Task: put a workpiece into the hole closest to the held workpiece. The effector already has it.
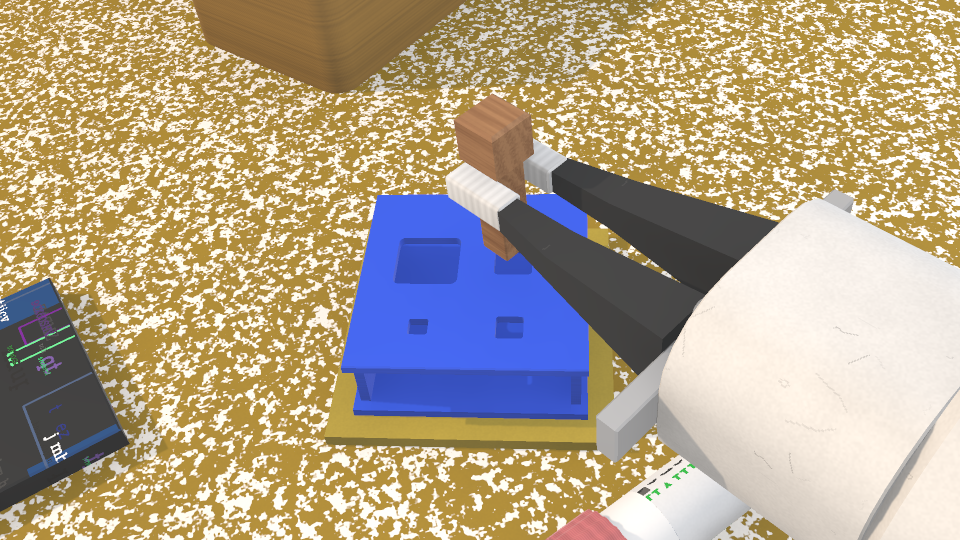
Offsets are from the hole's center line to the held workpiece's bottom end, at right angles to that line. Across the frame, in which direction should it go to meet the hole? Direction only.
right
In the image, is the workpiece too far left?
Yes
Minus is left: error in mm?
-2 mm
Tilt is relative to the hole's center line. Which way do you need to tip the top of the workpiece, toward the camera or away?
away
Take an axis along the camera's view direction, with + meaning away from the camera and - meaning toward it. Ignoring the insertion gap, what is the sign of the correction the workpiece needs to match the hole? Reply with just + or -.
+
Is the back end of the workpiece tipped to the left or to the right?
left
